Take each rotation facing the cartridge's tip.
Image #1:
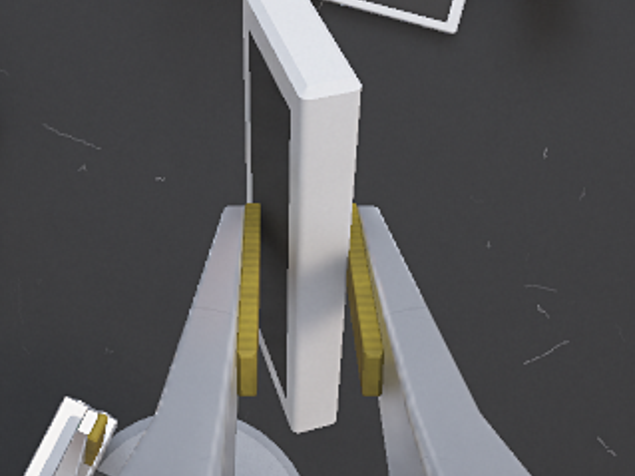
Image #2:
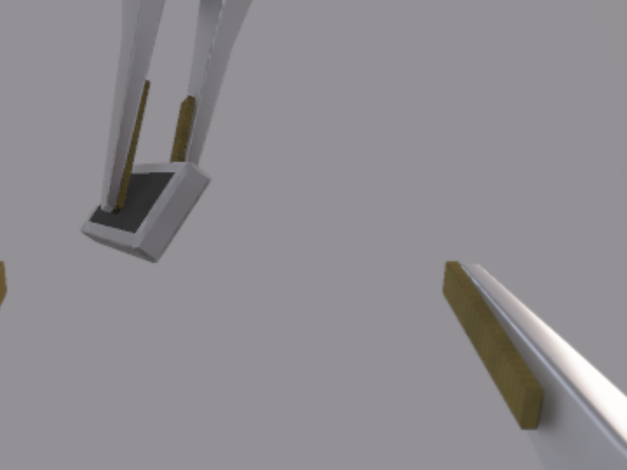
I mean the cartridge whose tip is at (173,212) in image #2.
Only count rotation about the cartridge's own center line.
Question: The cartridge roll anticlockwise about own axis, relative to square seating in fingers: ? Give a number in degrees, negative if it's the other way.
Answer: -17.0

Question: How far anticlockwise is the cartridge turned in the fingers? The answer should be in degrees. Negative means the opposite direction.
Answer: -17.0
